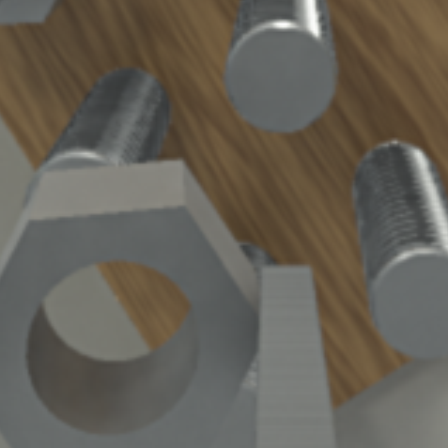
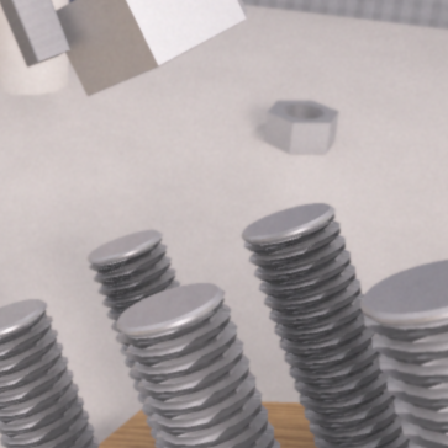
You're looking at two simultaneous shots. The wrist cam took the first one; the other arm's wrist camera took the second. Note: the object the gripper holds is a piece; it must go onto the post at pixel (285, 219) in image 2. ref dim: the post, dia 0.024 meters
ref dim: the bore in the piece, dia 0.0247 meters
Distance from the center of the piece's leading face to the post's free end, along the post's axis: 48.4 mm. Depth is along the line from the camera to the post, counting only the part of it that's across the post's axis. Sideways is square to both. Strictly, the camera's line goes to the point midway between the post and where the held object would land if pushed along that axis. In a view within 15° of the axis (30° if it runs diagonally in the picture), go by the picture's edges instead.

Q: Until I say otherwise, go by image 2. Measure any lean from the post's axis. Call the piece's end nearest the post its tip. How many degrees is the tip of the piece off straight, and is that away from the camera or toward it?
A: 3.7°, away from the camera

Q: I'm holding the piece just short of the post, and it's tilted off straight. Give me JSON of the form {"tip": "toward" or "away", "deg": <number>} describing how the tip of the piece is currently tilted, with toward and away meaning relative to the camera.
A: {"tip": "away", "deg": 3.7}

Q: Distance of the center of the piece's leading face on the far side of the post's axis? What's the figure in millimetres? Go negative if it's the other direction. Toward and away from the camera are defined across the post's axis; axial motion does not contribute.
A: -13

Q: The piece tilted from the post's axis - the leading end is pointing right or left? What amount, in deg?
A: Right, 6.2°

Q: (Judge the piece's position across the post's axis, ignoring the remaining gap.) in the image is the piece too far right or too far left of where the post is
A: too far left

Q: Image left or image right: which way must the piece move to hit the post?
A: Image right
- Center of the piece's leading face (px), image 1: (119, 284)
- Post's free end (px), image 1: (79, 208)
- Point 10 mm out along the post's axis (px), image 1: (69, 228)
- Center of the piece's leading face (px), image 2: (169, 53)
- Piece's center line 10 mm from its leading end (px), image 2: (150, 14)
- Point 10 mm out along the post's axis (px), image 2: (272, 181)
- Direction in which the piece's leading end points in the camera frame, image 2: [0.46, 0.88, 0.11]
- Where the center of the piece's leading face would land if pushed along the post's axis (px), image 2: (239, 247)
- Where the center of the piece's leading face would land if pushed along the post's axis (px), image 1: (156, 174)
